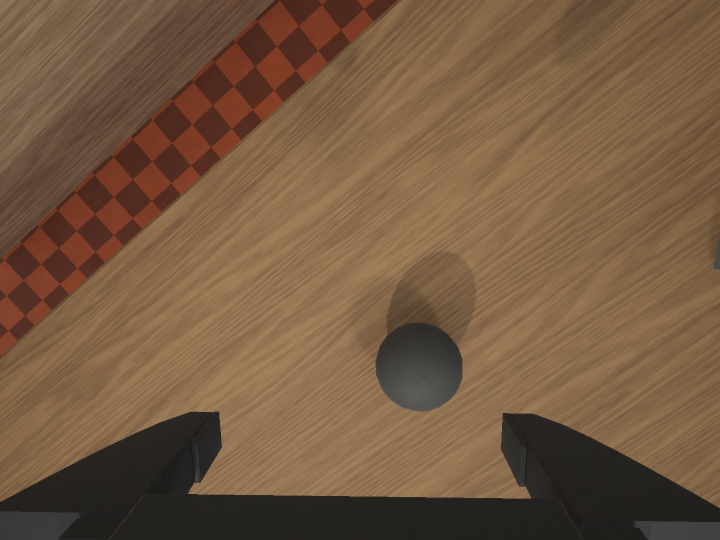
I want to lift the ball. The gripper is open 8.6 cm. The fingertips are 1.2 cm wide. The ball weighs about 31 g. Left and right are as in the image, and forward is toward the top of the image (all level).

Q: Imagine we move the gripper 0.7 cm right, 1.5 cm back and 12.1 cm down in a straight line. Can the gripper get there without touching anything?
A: No.
